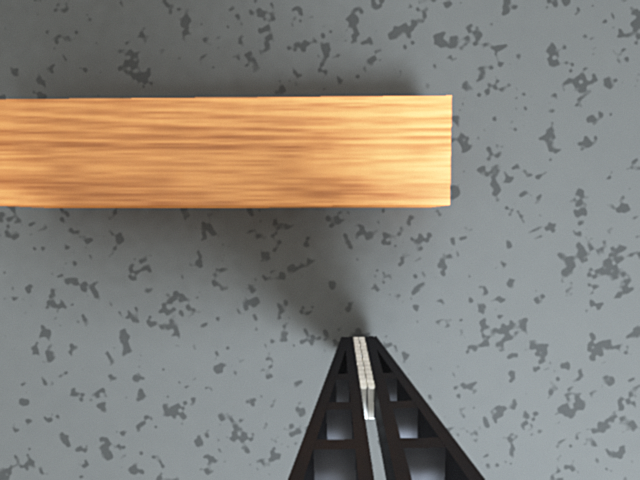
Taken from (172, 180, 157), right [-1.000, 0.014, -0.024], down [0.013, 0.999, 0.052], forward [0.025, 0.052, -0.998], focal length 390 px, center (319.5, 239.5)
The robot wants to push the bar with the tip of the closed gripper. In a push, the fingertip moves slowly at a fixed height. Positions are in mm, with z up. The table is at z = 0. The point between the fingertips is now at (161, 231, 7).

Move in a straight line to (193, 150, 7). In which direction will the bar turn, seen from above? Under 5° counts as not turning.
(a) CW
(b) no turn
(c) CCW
c
